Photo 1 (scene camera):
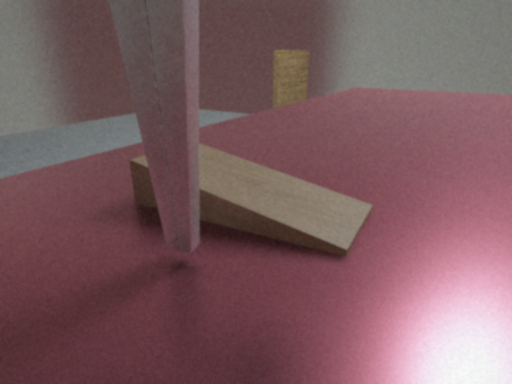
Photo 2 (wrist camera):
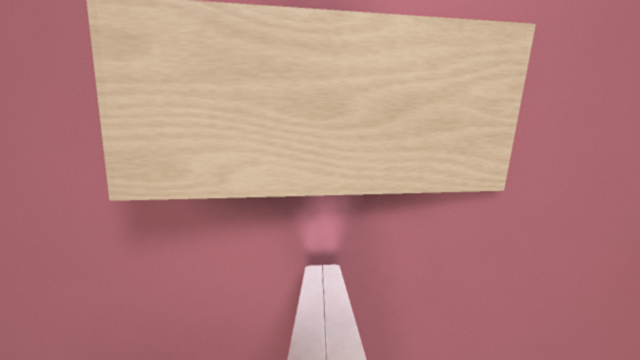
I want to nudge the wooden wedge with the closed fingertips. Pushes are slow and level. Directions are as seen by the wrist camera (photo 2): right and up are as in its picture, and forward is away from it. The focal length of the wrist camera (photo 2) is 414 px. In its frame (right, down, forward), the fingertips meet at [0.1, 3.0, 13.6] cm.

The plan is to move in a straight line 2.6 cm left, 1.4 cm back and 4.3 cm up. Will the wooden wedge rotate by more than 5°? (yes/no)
yes

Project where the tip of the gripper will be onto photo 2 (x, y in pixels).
[233, 136]
